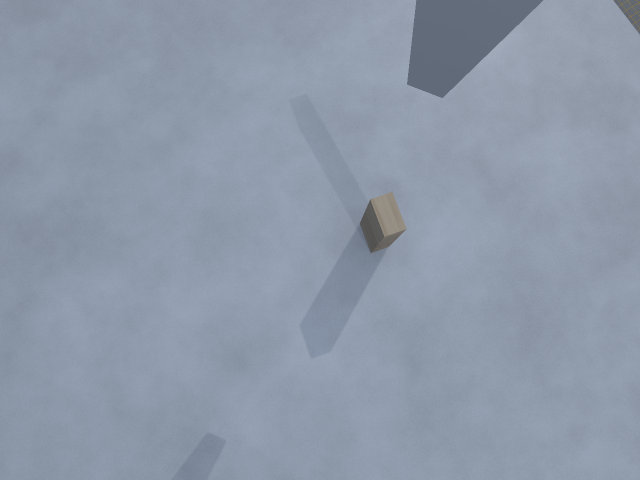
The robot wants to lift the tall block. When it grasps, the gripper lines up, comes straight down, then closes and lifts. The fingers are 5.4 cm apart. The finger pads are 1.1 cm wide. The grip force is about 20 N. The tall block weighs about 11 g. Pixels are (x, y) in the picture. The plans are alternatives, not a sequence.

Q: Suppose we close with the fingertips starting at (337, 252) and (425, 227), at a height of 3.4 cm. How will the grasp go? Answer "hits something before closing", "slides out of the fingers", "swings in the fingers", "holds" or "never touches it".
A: holds

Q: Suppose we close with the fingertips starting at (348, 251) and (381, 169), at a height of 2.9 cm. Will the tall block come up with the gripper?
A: No

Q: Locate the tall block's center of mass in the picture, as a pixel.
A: (380, 225)

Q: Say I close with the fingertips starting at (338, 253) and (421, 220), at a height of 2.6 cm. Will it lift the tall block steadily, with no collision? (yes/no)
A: yes

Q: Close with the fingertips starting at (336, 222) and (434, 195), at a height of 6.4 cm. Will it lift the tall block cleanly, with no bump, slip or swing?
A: Yes

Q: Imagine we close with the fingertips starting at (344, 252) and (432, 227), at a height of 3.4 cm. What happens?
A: It's held firmly, and lifts cleanly.

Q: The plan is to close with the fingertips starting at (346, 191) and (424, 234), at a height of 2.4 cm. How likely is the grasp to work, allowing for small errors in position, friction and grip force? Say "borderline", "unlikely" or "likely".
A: unlikely

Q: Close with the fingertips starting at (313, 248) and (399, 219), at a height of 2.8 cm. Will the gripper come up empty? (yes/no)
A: no

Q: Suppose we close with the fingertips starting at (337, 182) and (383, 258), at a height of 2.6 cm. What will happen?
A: It's held firmly, and lifts cleanly.
